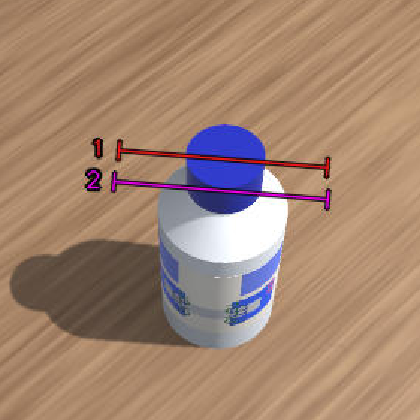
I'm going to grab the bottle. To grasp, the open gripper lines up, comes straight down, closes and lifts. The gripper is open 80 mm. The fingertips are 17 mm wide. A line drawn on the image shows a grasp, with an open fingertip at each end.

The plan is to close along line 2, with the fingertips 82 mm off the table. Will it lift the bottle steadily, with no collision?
Yes
